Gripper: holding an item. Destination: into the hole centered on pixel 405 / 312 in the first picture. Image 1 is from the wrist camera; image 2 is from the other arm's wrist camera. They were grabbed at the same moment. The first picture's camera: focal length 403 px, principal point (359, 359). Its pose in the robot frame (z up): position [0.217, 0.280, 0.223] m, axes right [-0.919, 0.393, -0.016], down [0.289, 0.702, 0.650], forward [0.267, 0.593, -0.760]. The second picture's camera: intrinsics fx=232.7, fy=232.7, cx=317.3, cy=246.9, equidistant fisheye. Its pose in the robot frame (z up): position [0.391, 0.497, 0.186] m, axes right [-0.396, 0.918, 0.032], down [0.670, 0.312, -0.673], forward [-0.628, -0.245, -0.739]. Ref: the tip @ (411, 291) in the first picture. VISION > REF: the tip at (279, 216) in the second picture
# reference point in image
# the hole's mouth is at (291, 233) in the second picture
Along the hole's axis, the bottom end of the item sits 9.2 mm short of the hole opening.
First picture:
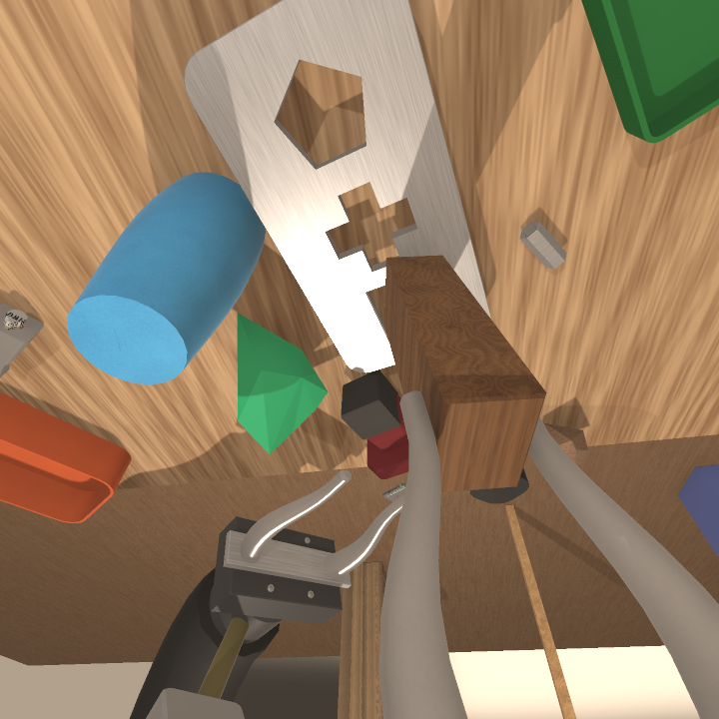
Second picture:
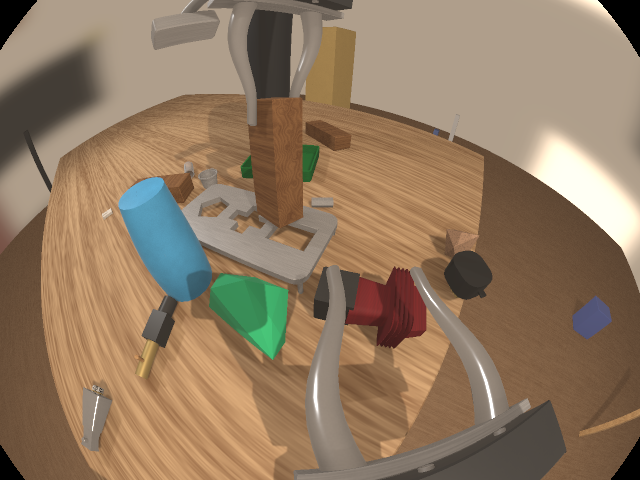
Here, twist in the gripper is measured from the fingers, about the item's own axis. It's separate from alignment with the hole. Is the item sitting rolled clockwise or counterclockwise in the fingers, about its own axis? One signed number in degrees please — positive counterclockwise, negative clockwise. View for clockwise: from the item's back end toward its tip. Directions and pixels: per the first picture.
8
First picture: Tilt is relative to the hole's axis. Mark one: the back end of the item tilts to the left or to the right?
right
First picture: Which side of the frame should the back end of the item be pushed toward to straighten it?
Left
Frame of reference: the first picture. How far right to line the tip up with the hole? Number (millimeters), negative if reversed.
-5.1
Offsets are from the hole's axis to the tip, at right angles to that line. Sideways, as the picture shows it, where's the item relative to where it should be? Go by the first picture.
Too far right
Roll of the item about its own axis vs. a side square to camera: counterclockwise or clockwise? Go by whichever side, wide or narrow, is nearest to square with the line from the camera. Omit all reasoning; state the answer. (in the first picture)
Clockwise
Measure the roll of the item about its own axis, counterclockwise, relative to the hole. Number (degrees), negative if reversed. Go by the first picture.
-23
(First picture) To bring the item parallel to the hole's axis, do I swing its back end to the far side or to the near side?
Far side
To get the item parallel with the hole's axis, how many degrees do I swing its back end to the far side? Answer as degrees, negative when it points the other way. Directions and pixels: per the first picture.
6
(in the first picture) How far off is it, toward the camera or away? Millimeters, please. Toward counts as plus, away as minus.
+19.3 mm
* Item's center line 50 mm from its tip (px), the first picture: (433, 338)
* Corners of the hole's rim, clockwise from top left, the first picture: (366, 292), (421, 273), (442, 330), (392, 346)
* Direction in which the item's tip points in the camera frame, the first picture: [-0.08, -0.55, 0.83]
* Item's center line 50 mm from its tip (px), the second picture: (276, 169)
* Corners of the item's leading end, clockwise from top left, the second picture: (259, 214), (279, 205), (301, 218), (280, 228)
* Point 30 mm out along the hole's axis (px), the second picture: (290, 209)
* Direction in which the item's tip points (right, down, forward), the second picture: [-0.02, 0.78, 0.63]
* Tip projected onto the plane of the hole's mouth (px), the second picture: (280, 222)
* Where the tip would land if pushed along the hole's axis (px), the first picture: (410, 282)
